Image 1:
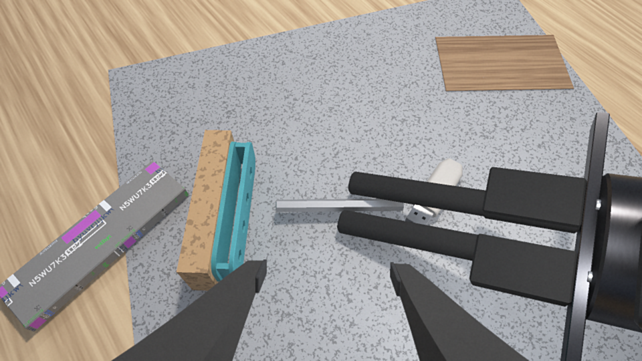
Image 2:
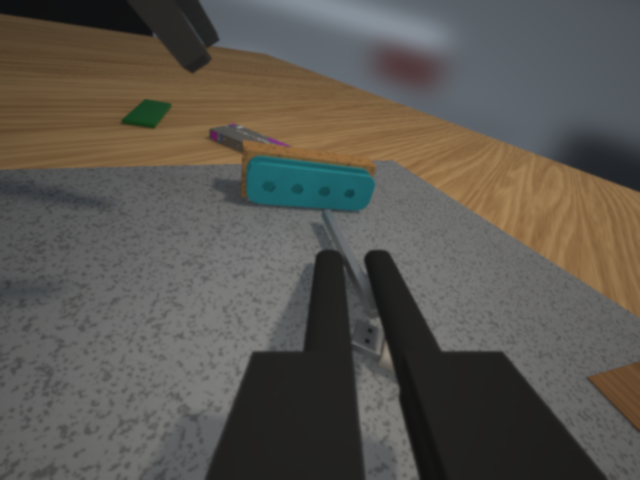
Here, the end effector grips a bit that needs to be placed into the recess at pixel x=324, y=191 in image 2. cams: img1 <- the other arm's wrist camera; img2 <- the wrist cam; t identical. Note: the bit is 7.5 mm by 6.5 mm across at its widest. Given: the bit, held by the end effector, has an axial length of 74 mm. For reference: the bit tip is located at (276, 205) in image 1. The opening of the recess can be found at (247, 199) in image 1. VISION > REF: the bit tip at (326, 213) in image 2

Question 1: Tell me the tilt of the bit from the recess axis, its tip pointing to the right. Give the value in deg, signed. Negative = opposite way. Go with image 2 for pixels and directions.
-2
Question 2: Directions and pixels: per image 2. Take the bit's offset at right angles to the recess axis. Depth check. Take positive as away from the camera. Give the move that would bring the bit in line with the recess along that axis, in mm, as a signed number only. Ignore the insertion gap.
-4.7
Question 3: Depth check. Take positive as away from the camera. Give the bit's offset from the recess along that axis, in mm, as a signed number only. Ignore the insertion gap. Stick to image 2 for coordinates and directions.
+4.7
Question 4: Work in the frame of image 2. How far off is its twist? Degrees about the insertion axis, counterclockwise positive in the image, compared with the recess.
+13
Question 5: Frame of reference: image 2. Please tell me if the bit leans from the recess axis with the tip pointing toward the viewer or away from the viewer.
toward
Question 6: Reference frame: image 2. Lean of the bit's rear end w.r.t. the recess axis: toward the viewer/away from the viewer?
away
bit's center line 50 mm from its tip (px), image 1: (361, 205)
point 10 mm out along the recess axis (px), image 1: (264, 199)
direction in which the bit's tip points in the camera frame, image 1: [-1.00, 0.01, -0.02]
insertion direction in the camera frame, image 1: [-1.00, -0.03, 0.02]
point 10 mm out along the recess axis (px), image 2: (327, 199)
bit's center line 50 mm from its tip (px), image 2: (355, 272)
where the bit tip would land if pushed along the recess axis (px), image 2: (321, 200)
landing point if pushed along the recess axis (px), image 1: (248, 205)
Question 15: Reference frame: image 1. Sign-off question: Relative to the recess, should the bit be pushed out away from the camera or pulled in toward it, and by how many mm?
In toward the camera, 5.1 mm
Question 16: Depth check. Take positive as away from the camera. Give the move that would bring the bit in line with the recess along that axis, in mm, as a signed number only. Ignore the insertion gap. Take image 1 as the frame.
-5.1
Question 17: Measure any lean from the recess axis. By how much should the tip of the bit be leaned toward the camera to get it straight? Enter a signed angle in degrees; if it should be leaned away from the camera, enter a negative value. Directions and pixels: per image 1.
-3°
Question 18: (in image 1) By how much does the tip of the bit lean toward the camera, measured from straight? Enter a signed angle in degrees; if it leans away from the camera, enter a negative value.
3°
